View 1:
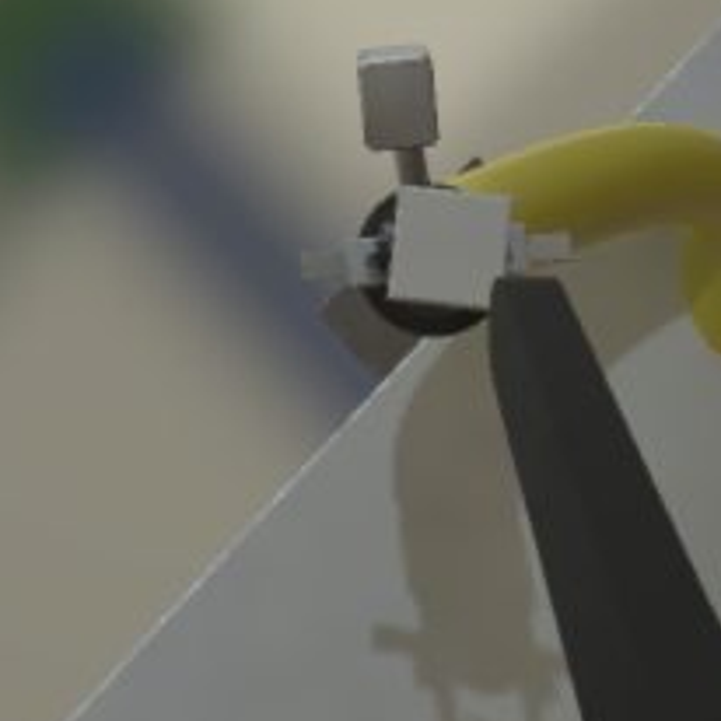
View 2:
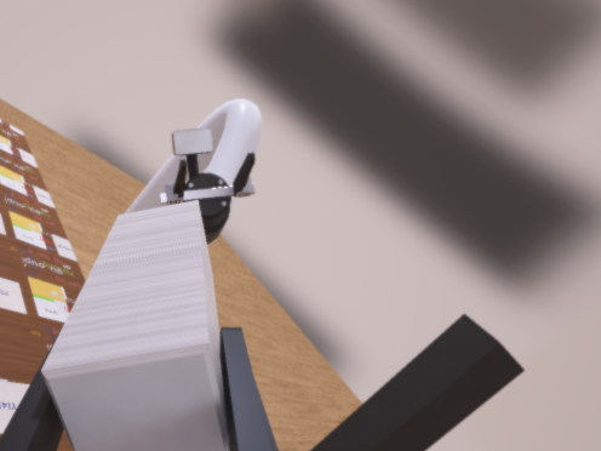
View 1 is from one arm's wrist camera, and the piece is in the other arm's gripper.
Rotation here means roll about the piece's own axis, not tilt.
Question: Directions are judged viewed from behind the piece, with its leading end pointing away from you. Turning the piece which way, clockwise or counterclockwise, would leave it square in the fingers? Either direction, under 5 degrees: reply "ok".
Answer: clockwise
